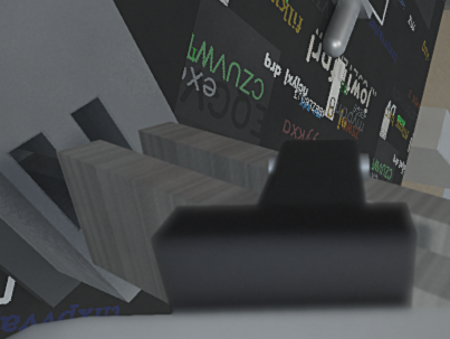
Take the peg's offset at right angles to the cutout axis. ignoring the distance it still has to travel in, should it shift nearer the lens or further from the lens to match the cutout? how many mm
further from the lens, 11 mm

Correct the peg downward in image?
No

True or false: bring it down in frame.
False

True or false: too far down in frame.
True

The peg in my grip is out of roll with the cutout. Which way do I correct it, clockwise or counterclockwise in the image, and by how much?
Counterclockwise, by 19°.

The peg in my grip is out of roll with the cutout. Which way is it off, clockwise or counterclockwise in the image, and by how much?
Clockwise, by 19°.

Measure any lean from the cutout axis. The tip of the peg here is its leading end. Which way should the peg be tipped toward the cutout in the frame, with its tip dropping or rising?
dropping

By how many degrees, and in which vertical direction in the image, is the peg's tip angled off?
4° up

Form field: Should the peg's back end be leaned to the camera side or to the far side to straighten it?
The back end should be leaned 2° to the camera side.

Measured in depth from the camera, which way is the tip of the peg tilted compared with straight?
Toward the camera

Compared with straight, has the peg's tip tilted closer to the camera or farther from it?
Closer to the camera.
